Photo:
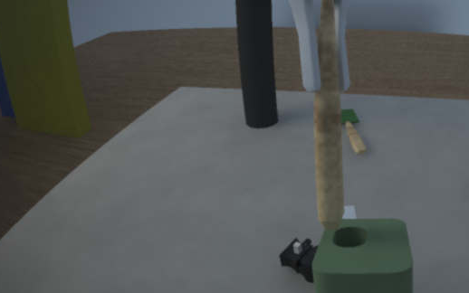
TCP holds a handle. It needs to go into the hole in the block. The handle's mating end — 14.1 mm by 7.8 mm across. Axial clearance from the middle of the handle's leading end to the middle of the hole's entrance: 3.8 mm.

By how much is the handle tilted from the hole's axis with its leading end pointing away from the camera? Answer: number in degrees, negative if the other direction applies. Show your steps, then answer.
If it were straight, the handle would be seen about 68° from end-on
It's seen about 70° from end-on
Its tail end leans 70 - 68 = 2° farther from the camera, so its leading end points closer to the camera
Answer: -2
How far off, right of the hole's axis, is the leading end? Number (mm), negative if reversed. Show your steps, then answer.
Leading end at (332, 226), hole at (350, 236)
Gap along the axis ≈ 3.8 mm
Pushed straight in, it lands at (332, 236)
Its miss has a component of 17.0 px left
Scale that way ≈ 2.94 px/mm
Offset = 17.0 / 2.94 = 5.8 mm
Answer: -5.8
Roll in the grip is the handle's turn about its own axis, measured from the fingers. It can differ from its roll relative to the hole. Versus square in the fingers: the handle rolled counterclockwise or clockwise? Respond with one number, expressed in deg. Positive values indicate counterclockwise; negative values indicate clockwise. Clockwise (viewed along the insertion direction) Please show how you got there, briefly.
Across its leading end, its midline runs from (325, 225) to (339, 226)
Square in the fingers, that would run from (327, 224) to (337, 227)
So it's rolled about 32° counterclockwise
Answer: 32
